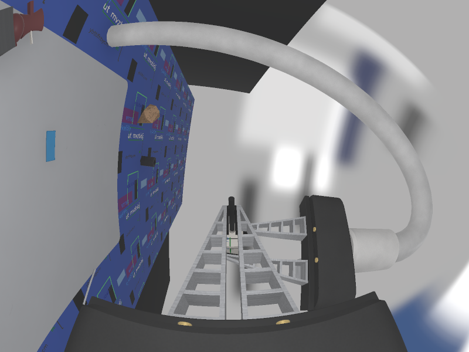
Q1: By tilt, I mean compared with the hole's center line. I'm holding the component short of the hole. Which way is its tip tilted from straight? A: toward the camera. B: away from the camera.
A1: A
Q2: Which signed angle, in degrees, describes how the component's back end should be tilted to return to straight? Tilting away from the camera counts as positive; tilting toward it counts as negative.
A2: -10.2°
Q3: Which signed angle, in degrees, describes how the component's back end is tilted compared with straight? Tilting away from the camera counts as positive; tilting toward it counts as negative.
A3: +10.2°
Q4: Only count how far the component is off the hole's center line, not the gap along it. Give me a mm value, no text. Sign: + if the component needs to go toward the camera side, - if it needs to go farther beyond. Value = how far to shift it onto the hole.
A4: -8
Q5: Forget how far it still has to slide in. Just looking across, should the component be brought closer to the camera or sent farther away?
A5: farther away
